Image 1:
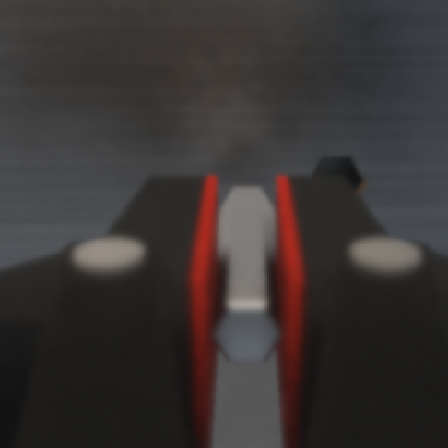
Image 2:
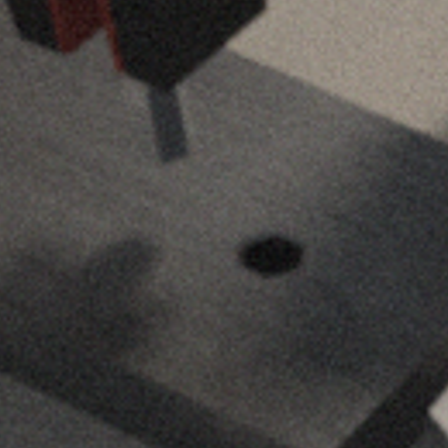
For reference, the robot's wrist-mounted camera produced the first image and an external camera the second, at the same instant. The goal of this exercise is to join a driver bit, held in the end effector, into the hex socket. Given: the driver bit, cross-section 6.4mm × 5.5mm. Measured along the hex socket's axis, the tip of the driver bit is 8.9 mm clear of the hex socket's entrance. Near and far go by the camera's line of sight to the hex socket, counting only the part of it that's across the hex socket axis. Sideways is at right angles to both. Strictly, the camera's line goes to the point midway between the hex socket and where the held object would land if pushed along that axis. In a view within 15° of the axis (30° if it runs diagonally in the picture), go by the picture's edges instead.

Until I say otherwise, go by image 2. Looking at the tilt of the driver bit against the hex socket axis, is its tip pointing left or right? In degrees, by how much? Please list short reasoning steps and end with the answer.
Tip at (167, 149)
10 mm back along its center line: (150, 72)
If it were straight, that would be at (156, 75)
The difference has a component of 5.5 px left
At about 9.81 px/mm, that's 5.5 / 9.81 = 0.6 mm
Its tail end leans asin(0.6 / 10) = 3° that way, so its tip points right
Answer: right, 3°
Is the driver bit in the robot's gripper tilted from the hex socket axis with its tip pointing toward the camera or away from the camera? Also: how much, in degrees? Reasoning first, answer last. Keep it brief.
If it were straight, the driver bit would be seen about 50° from end-on
It's seen about 54° from end-on
Its tail end leans 54 - 50 = 4° away from the camera, so its tip points toward the camera
Answer: toward, 4°
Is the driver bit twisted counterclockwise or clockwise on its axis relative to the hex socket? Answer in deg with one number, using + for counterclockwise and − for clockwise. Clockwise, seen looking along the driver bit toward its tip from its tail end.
1
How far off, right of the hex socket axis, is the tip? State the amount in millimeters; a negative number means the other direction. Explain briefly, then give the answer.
Tip at (167, 149), hex socket at (271, 253)
Gap along the axis ≈ 8.9 mm
Pushed straight in, it lands at (176, 211)
Its miss has a component of 88.7 px left
Scale that way ≈ 9.35 px/mm
Offset = 88.7 / 9.35 = 9.5 mm
Answer: -9.5
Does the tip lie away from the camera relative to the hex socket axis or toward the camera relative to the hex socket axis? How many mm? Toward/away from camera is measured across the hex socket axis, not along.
away, 8.3 mm
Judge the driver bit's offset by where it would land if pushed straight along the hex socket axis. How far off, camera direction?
8.3 mm too far from the camera.
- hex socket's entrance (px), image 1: (337, 182)
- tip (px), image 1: (247, 208)
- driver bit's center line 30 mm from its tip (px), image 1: (247, 327)
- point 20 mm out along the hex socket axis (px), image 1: (371, 239)
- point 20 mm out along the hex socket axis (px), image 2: (254, 108)
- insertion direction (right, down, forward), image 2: [-0.07, 0.66, 0.75]
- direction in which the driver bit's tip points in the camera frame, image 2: [-0.01, 0.69, 0.72]
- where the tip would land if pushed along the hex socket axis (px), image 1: (241, 185)
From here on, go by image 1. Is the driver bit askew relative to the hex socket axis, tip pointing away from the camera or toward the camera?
away
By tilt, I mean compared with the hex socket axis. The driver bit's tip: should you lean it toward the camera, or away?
toward
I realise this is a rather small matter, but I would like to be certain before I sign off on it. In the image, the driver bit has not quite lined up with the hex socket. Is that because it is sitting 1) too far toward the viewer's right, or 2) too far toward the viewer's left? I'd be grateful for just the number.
2
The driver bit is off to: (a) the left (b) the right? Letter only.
a
